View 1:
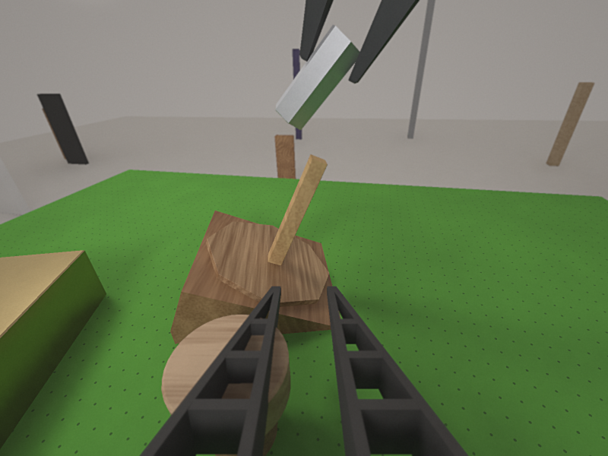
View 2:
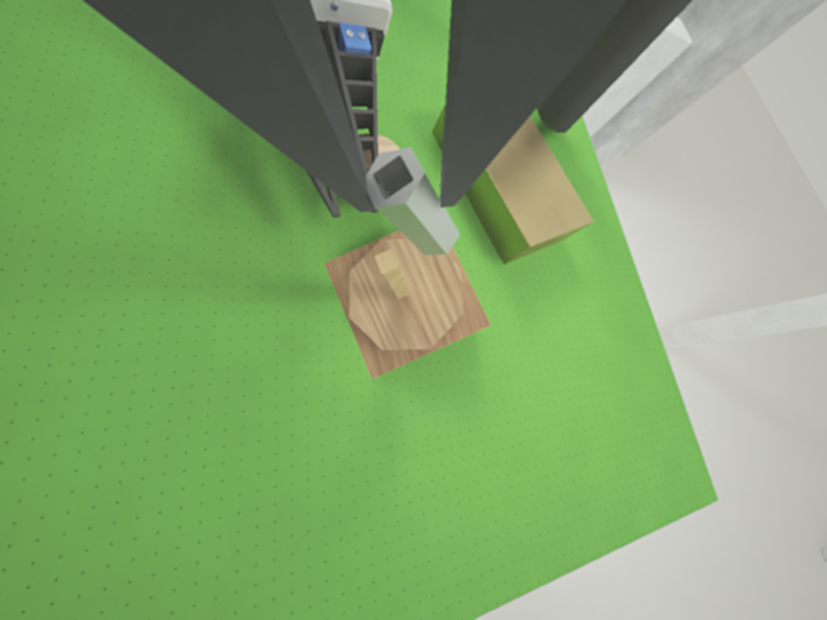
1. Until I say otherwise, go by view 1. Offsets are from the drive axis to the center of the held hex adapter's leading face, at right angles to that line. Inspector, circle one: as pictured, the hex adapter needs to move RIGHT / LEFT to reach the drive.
Right
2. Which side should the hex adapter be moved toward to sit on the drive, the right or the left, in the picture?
right
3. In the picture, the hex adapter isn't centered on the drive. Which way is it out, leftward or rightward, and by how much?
Leftward, 23.8 mm
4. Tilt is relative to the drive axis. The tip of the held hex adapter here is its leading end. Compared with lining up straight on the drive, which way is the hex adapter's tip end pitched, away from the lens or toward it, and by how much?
Away from the lens, 5.9°
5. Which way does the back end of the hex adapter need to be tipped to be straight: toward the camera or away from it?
The back end needs to be tipped away from the camera.
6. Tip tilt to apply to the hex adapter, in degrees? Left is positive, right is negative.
-17.3°
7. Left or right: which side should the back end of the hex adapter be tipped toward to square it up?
Left
